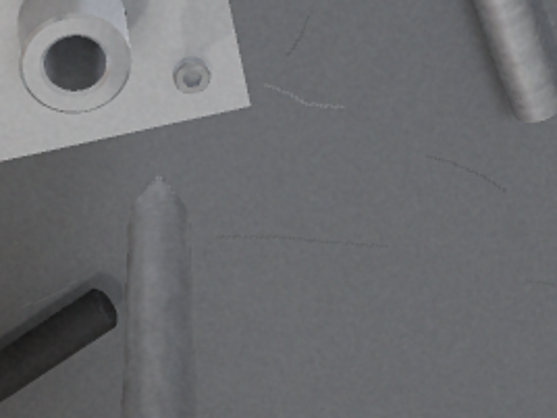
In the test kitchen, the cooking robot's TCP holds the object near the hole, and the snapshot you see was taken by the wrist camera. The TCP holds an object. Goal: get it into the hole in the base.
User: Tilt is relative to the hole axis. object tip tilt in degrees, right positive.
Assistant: 4
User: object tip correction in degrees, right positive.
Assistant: -4
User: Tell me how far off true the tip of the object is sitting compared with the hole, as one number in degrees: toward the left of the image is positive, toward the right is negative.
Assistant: -4°
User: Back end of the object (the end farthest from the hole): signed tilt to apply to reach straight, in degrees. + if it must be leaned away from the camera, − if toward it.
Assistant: 8°
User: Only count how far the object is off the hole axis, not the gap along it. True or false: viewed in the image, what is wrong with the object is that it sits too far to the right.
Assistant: True
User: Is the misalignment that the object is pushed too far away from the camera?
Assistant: Yes
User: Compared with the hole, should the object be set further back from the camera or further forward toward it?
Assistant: Further forward
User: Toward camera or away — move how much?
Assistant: 11.3 mm toward the camera.
